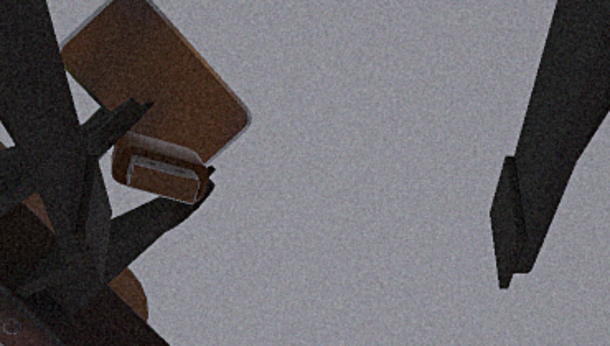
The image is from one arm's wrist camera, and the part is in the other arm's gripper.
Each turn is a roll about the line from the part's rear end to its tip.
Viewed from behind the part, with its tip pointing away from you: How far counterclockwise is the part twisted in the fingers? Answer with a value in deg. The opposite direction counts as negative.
-31
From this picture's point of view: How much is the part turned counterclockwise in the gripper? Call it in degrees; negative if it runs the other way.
+31
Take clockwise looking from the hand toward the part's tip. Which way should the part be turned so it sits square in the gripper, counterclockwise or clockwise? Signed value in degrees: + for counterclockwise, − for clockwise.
+31
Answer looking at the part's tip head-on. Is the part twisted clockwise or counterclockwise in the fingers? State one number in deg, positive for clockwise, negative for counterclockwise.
-31
